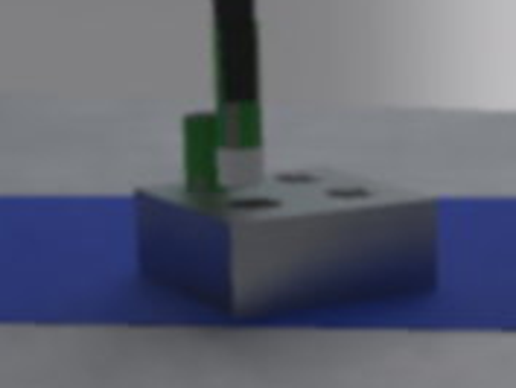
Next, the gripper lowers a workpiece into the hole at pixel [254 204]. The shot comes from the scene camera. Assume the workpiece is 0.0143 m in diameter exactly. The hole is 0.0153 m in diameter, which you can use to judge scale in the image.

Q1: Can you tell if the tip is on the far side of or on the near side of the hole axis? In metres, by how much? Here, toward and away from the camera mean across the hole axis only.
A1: Can't tell exactly from this view: probably between 0.0020 m to the near side and 0.0180 m to the far side. A closer look or another angle would help.
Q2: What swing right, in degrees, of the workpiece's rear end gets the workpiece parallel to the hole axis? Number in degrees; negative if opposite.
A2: 1
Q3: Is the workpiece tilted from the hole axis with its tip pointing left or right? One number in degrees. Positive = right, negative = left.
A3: 1
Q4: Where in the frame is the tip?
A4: (241, 184)
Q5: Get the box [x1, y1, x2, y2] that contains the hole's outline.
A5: [229, 199, 279, 208]
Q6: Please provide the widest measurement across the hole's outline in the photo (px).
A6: 50
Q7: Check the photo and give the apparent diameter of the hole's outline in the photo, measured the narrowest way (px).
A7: 9
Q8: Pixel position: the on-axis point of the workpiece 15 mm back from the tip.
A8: (239, 135)
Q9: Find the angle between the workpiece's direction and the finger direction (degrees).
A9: 1
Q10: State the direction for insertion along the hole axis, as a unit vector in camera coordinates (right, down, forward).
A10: [0.03, 0.96, 0.29]
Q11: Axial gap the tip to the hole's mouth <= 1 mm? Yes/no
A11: no
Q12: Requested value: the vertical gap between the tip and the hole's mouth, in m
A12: 0.0041
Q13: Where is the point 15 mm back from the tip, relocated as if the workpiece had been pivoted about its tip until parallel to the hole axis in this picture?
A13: (240, 135)
